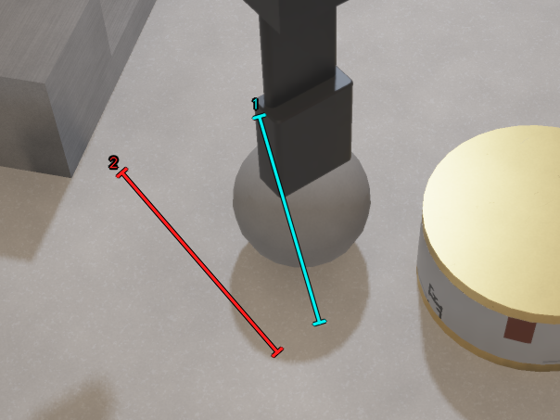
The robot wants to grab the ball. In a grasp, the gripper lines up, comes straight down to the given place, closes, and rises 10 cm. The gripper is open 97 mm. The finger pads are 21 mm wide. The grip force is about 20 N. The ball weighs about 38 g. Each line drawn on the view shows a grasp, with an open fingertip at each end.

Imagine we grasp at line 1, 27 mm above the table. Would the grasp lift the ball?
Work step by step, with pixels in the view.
Open fingertips: (259, 116) and (319, 322)
Way in: clear.
The fingers overlap it by 22 mm from their tips.
Width at the pads: 49 mm
Once gripped, the pads press on it about 10° from head-on.
Weight: about 38 g
Center of mass: (301, 198), 7 mm horizontally from the middle of where it's gripped
The pads can hold that.
Answer: Yes.
